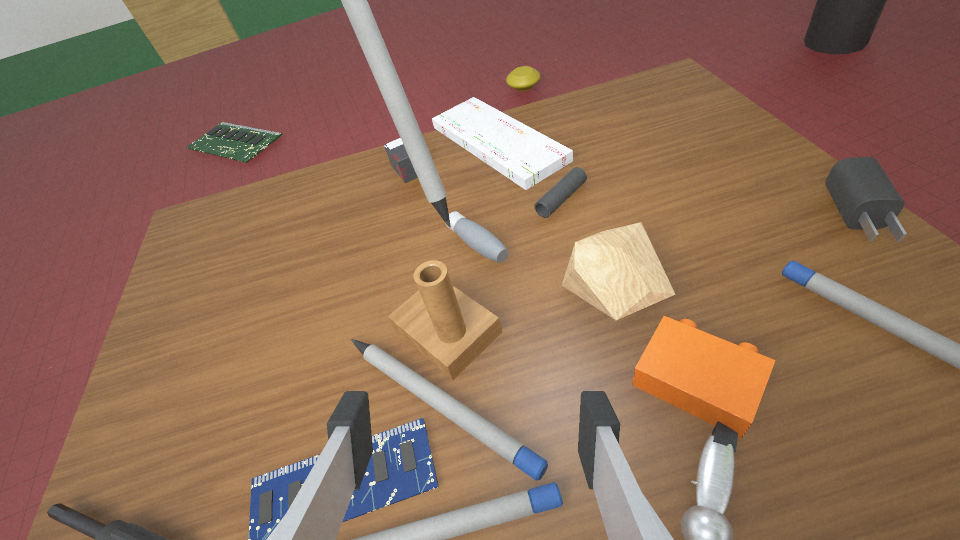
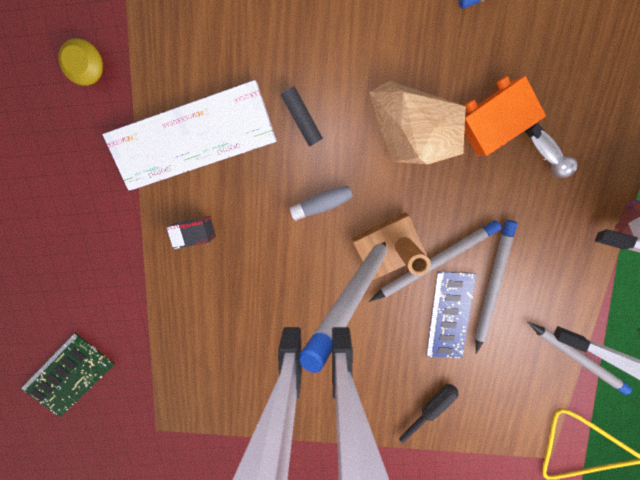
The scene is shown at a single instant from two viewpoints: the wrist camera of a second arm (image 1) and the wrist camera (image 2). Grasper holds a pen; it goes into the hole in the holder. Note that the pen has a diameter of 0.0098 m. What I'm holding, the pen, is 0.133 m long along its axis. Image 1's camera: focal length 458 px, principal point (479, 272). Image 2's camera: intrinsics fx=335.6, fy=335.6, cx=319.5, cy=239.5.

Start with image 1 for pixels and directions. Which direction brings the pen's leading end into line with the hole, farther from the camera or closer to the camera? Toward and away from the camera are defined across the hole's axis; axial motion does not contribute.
closer
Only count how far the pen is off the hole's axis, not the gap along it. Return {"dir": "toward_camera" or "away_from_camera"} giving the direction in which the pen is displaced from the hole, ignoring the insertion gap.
{"dir": "away_from_camera"}
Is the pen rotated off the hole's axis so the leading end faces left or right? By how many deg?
5 deg right
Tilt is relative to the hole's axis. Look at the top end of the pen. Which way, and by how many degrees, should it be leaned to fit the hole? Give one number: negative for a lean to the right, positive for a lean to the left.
-5°
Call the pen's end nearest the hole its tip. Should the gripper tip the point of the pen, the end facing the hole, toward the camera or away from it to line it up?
Away from it
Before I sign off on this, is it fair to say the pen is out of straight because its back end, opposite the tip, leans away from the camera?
Yes
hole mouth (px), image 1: (430, 273)
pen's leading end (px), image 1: (449, 227)
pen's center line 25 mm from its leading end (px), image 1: (430, 182)
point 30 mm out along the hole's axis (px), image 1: (412, 226)
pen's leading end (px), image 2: (385, 242)
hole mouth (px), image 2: (419, 265)
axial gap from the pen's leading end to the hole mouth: 0 mm
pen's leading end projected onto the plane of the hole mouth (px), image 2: (384, 242)
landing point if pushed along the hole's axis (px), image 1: (450, 227)
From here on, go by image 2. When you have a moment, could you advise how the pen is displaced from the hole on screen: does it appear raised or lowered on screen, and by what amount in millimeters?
Raised, 17 mm
